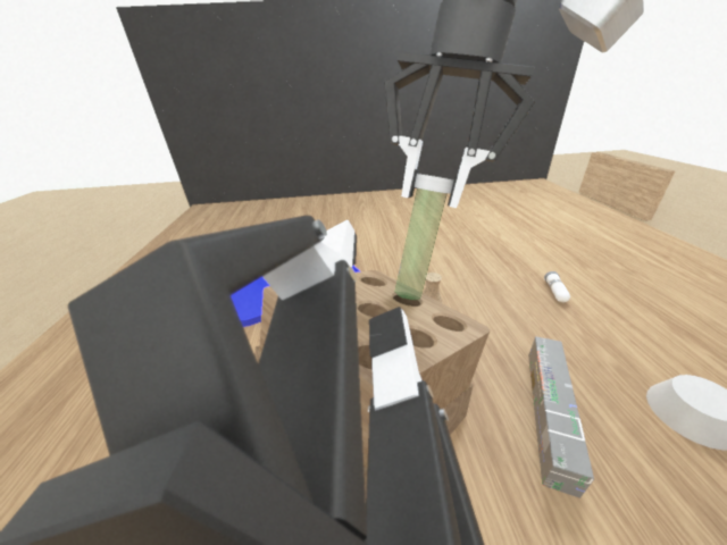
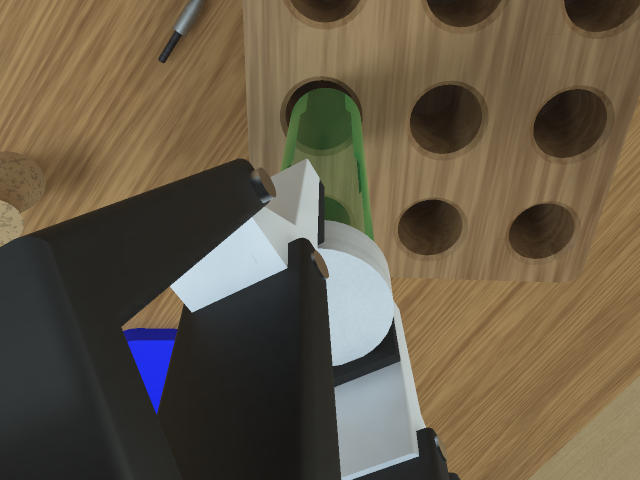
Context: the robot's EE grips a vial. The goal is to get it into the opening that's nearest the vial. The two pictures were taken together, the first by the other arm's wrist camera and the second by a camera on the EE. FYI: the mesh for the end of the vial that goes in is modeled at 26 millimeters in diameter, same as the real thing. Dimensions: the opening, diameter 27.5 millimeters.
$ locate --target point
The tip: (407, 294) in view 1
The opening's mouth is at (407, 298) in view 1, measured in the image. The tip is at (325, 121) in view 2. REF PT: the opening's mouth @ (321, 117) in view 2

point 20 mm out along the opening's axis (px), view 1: (412, 280)
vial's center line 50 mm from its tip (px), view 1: (419, 244)
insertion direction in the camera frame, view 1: [-0.18, 0.92, 0.34]
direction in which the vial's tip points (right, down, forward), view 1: [-0.17, 0.93, 0.33]
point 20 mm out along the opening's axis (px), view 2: (320, 136)
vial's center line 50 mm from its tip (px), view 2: (323, 181)
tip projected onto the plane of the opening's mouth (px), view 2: (325, 117)
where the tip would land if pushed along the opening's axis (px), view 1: (406, 299)

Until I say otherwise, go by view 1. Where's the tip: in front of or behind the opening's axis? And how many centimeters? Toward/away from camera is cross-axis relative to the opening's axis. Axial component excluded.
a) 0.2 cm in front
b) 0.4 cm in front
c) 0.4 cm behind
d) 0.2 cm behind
a

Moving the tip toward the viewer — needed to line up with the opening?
no

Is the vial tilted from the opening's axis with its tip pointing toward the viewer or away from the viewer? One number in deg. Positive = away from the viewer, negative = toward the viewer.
-1

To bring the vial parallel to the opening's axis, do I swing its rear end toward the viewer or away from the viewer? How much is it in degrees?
toward, 1°

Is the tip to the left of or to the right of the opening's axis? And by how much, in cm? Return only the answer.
left, 0.1 cm

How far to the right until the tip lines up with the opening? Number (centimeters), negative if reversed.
+0.1

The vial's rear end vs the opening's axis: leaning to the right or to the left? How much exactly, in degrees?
left, 1°

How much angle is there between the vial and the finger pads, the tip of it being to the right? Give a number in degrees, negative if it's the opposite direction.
+1
